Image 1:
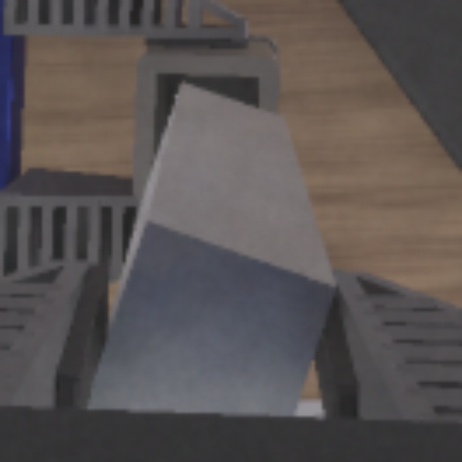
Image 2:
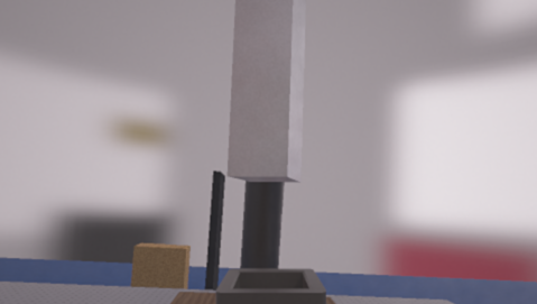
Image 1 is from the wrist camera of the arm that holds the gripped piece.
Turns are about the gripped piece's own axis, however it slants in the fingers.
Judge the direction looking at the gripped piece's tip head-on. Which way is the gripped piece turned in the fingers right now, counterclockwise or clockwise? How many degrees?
counterclockwise, 17 degrees
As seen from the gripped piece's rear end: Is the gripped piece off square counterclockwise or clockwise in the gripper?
clockwise
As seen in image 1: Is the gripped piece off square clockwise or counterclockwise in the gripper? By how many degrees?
clockwise, 17 degrees
